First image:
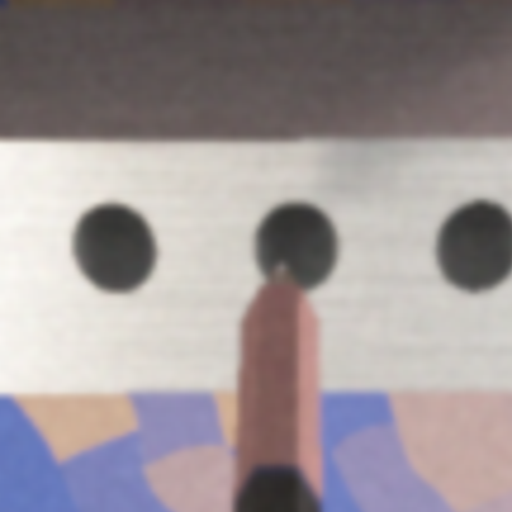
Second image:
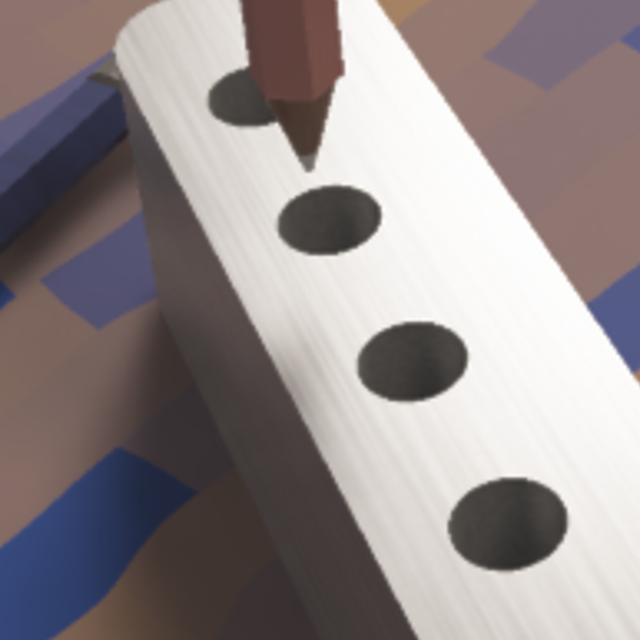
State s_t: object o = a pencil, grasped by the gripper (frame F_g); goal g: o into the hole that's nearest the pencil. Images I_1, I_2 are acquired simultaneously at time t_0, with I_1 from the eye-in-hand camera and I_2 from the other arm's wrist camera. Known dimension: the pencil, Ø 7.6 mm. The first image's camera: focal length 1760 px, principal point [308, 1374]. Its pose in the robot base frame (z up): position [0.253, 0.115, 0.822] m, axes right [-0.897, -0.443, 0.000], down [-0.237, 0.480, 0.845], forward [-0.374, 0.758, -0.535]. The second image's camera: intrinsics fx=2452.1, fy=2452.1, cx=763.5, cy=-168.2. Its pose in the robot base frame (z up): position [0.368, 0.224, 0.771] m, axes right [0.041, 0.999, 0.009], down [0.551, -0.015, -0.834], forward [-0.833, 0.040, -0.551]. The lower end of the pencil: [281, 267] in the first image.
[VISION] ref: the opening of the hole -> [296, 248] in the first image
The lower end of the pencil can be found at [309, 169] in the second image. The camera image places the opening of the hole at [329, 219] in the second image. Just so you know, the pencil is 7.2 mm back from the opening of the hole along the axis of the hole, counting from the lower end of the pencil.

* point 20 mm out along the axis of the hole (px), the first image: [295, 355]
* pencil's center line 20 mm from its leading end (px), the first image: [279, 379]
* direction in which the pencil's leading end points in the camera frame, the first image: [0.00, -0.84, 0.53]
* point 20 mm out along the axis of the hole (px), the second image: [307, 29]
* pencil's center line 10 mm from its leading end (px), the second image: [297, 73]
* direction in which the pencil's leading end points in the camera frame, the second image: [-0.01, 0.83, 0.55]
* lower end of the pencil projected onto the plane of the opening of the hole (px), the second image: [317, 236]
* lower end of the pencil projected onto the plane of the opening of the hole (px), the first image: [281, 230]
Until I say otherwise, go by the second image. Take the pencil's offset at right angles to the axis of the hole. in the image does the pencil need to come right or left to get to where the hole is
right
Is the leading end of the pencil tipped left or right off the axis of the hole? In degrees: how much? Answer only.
0°
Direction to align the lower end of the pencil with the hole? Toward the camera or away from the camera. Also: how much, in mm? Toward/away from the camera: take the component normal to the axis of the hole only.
1.8 mm away
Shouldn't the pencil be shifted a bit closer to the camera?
No
